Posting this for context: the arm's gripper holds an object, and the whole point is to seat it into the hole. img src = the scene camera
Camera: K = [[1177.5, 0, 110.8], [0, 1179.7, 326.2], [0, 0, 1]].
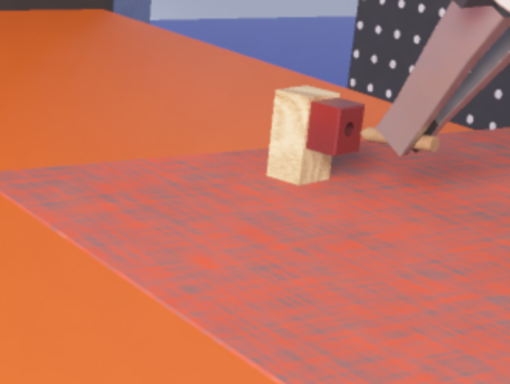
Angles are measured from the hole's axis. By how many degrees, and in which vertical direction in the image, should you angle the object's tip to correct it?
5° up

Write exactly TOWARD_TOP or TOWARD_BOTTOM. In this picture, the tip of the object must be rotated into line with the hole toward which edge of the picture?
TOWARD_TOP

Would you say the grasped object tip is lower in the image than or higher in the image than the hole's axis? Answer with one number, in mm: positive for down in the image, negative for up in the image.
0

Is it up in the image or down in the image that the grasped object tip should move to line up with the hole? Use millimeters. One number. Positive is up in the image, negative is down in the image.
0

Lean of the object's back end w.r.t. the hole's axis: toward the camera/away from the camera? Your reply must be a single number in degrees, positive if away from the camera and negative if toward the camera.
-1

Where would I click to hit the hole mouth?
[349, 129]

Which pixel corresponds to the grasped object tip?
[362, 132]

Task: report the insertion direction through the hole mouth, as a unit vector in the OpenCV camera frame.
[-0.65, -0.32, 0.69]

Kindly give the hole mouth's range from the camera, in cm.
59.5 cm

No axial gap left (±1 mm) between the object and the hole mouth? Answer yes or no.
No

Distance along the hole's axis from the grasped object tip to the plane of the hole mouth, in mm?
8 mm

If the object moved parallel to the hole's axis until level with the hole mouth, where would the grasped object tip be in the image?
[348, 129]

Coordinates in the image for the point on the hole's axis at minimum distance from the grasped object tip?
[362, 132]

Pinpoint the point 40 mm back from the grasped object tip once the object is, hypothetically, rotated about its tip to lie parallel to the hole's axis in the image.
[431, 151]
